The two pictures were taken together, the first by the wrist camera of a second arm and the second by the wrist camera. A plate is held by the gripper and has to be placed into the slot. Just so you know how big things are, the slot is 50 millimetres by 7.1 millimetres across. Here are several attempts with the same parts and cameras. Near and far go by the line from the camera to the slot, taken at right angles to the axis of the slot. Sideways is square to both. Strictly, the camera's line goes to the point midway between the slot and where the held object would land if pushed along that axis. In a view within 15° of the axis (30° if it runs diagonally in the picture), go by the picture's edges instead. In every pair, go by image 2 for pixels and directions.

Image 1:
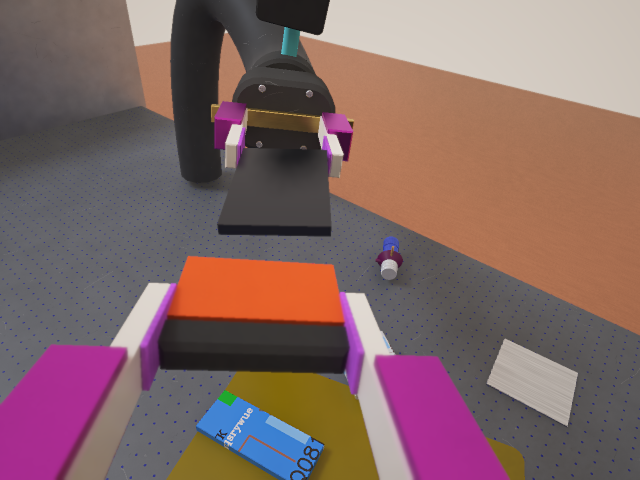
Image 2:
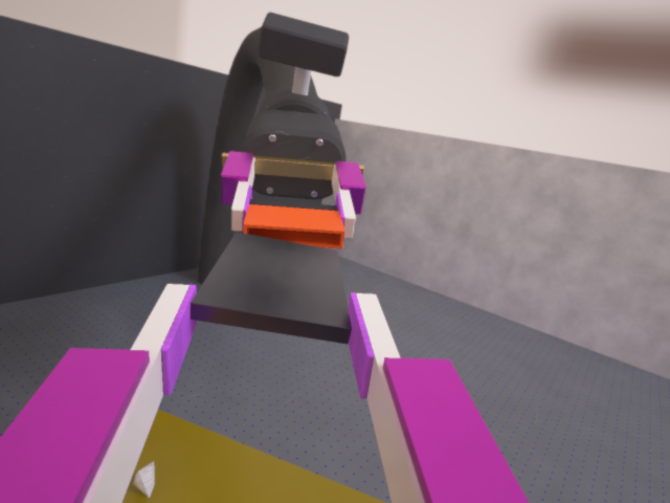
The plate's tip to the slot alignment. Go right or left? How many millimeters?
right, 4.0 mm
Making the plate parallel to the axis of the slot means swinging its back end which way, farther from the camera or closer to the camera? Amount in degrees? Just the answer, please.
farther, 6 degrees
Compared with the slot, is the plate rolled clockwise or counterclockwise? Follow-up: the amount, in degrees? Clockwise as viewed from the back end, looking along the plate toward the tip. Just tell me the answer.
clockwise, 6 degrees
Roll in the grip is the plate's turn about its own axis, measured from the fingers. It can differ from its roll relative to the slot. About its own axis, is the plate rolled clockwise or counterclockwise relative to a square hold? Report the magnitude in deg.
clockwise, 6 degrees
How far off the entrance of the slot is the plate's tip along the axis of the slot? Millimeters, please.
24.8 mm

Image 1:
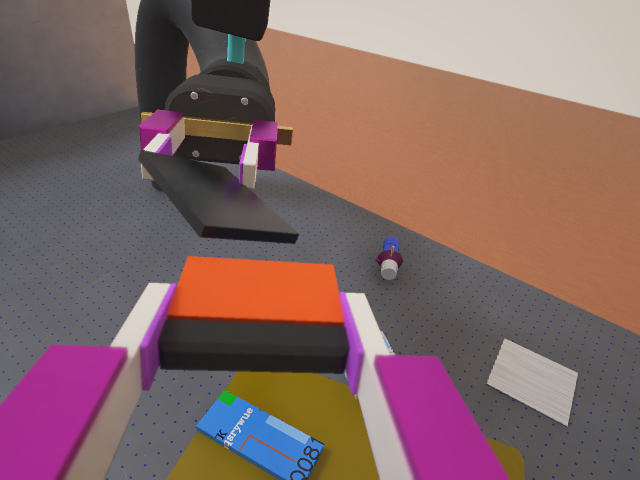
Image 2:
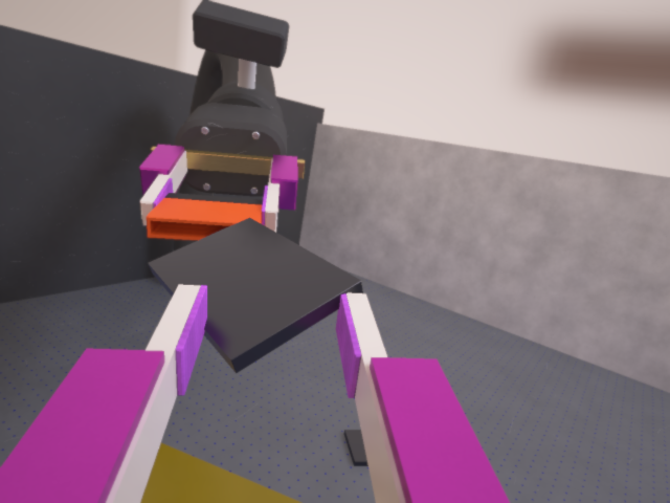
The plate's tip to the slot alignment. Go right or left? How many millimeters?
left, 2.6 mm
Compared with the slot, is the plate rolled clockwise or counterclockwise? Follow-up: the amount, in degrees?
counterclockwise, 18 degrees
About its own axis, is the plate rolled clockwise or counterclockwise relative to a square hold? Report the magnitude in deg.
counterclockwise, 19 degrees
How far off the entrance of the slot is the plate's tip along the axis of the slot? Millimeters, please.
23.0 mm

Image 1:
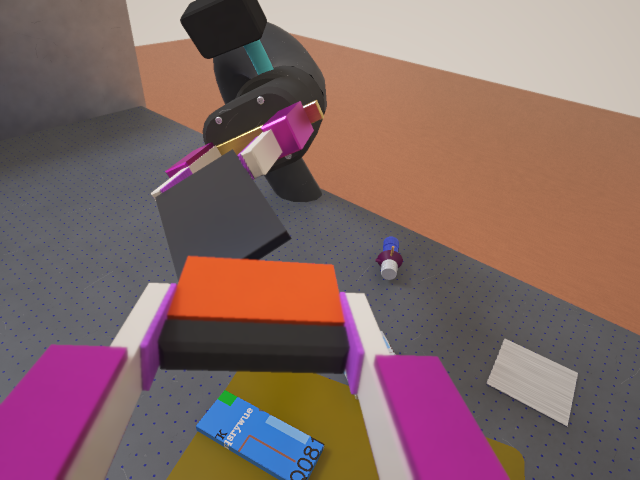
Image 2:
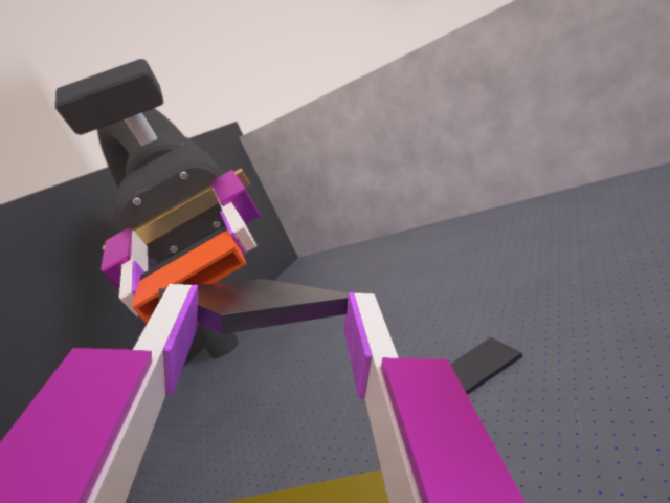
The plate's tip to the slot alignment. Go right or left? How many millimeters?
left, 10.3 mm
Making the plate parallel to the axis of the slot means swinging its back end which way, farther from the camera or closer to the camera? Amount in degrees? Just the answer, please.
farther, 15 degrees
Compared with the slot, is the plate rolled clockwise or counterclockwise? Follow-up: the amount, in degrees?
clockwise, 32 degrees
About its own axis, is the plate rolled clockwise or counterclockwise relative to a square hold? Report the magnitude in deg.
counterclockwise, 6 degrees
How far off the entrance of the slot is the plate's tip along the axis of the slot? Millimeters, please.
8.9 mm
